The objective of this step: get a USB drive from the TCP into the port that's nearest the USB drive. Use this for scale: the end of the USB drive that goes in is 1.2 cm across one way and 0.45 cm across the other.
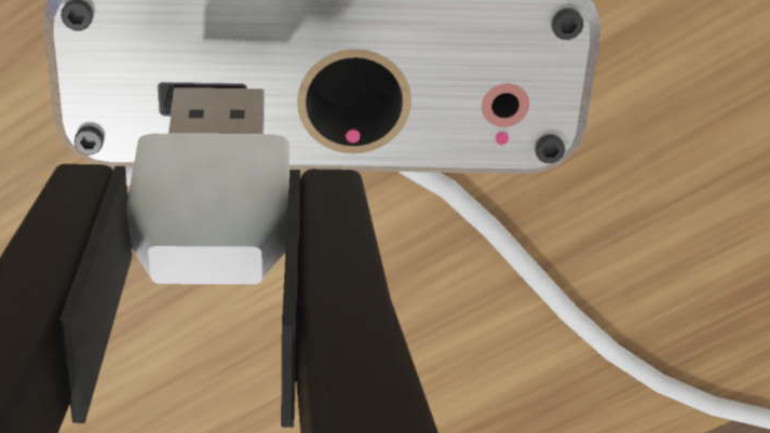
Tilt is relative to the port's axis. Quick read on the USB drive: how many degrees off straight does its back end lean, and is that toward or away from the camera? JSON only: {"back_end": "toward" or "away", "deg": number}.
{"back_end": "away", "deg": 13}

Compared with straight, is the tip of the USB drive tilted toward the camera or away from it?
The tip is tilted 13° toward the camera.

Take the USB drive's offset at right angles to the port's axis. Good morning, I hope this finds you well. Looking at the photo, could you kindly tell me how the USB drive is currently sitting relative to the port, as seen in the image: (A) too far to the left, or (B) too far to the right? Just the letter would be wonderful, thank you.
B

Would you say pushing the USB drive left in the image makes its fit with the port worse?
No

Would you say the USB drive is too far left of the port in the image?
No

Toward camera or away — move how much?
4.9 mm away from the camera.

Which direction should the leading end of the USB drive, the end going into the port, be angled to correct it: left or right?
right

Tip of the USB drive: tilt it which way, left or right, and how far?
4° to the right
